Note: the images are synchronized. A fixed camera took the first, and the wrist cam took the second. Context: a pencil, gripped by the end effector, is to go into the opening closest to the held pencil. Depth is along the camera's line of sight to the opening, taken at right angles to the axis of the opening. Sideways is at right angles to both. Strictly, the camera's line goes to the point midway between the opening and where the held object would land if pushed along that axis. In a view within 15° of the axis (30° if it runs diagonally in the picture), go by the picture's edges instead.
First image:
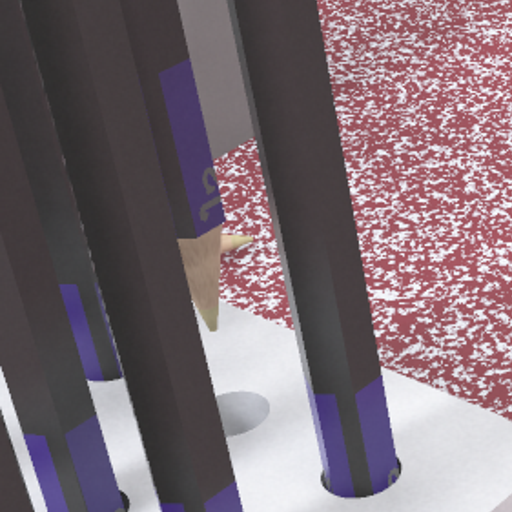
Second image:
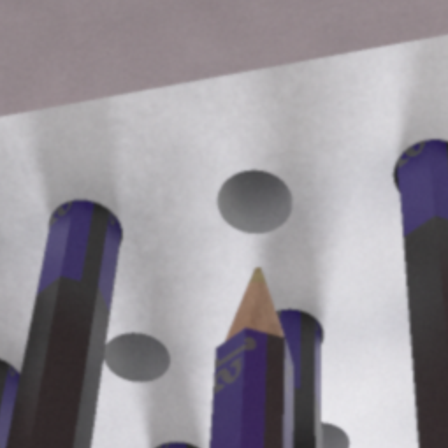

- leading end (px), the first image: (213, 329)
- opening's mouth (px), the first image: (231, 413)
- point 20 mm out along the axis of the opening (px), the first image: (202, 293)
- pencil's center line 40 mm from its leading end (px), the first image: (149, 59)
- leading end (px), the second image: (258, 269)
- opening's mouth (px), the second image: (254, 202)
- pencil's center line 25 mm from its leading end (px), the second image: (253, 402)
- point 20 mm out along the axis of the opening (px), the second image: (251, 296)
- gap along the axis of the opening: 15 mm
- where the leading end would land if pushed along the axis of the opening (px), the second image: (260, 202)
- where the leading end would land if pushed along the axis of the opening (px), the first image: (234, 416)
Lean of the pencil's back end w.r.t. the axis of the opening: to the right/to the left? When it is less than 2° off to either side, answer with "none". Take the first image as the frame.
none
